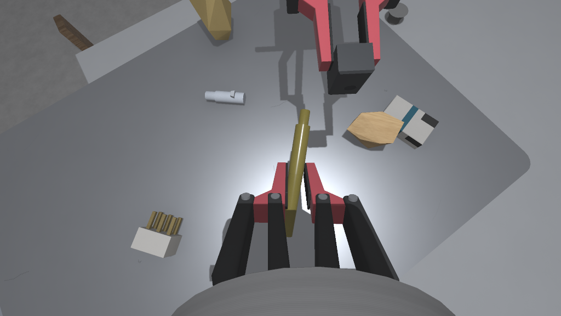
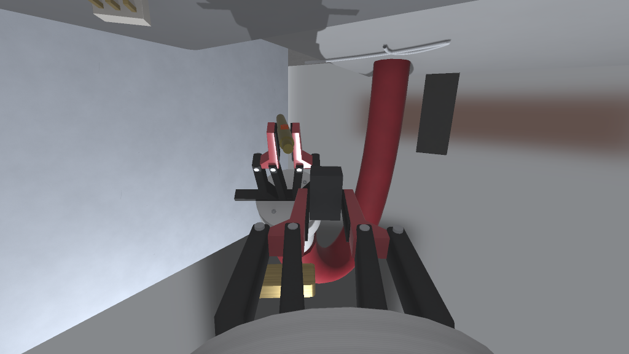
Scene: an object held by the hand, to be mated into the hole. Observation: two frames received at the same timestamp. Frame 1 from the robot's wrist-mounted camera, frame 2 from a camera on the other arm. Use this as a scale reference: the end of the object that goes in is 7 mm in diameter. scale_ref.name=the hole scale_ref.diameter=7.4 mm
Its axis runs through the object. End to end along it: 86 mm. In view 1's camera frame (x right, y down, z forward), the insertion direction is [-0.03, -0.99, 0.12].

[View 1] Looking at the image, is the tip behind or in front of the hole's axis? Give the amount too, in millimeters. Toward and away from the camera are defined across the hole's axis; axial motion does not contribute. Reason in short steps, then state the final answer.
View 1: tip at (305, 110), hole at (350, 88)
View 2: tip at (288, 148), hole at (328, 180)
Let g be the gap along the axis, d the offset away from view 1's camera, and s the offset to the right in view 1
s ≈ -29.6 mm
In view 1 it looks 10.1 mm out along the axis: 0.93 g + 0.37 d + 0.04 s = 10.1
In view 2 it looks 22.4 mm out along the axis: 0.42 g + 0.86 d - 0.28 s = 22.4
Solving: g = 7.0 mm, d = 13.0 mm
=> Behind, 13.0 mm

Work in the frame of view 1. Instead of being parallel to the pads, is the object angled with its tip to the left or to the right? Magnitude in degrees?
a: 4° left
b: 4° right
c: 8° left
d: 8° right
d

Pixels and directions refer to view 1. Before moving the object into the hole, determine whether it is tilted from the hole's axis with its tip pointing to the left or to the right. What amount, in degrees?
Right, 11°
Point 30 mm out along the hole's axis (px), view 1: (353, 136)
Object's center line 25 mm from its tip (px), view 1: (299, 145)
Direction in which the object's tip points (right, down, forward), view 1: [0.15, -0.99, 0.07]
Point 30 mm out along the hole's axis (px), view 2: (326, 163)
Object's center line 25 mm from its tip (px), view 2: (285, 137)
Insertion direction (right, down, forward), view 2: [-0.01, 0.41, -0.91]
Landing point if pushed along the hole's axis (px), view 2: (287, 152)
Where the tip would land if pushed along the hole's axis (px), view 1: (304, 101)

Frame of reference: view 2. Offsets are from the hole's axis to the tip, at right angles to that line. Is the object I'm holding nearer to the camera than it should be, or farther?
It's nearer than it should be.

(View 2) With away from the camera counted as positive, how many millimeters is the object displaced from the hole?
-16.2 mm

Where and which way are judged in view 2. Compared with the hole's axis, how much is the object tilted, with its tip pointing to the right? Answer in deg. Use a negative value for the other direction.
11

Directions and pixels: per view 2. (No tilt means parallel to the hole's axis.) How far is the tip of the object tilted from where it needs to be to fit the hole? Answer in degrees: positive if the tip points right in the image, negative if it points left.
+11°
